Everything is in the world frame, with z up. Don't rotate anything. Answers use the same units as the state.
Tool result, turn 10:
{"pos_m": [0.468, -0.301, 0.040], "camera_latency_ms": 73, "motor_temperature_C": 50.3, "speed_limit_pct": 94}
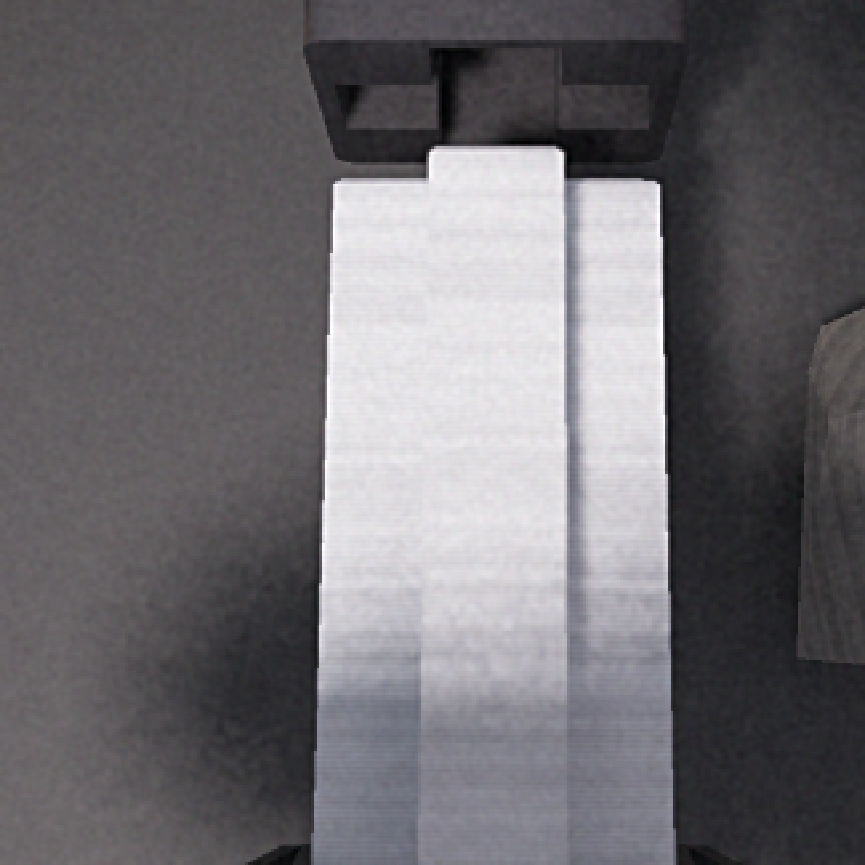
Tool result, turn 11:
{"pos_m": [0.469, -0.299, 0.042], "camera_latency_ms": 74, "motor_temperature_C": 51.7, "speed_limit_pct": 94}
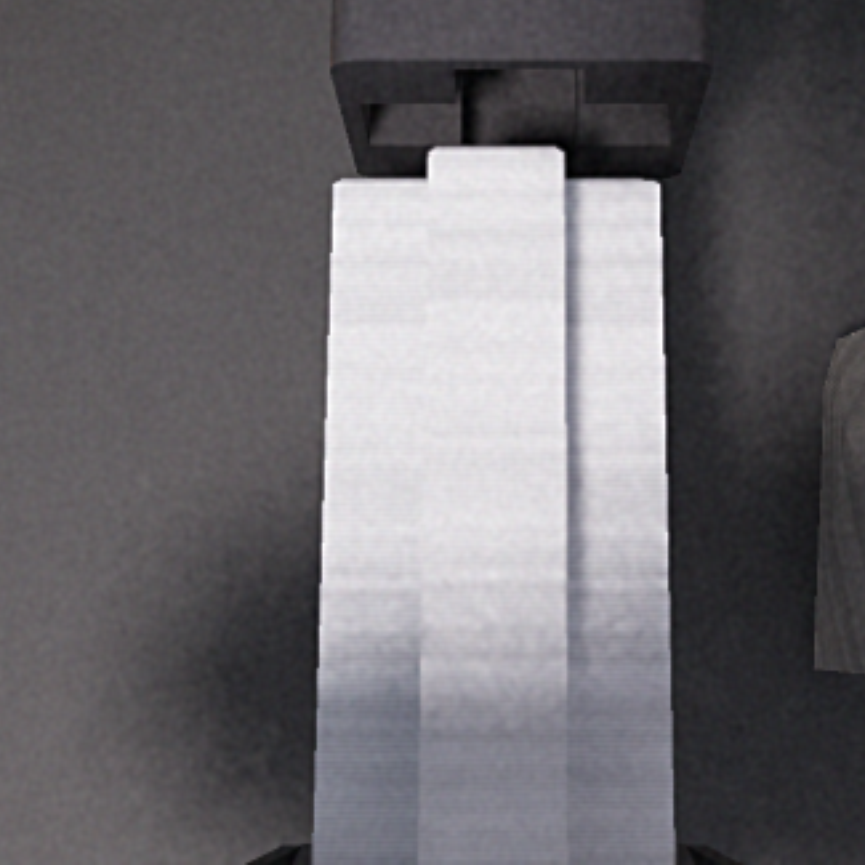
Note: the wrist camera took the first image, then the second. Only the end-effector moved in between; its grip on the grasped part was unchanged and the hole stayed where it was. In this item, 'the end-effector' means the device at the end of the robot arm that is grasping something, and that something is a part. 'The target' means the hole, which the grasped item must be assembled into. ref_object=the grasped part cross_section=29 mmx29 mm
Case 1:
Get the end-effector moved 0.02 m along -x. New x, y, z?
[0.449, -0.299, 0.042]
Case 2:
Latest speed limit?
94%
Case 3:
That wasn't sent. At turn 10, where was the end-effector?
[0.468, -0.301, 0.040]
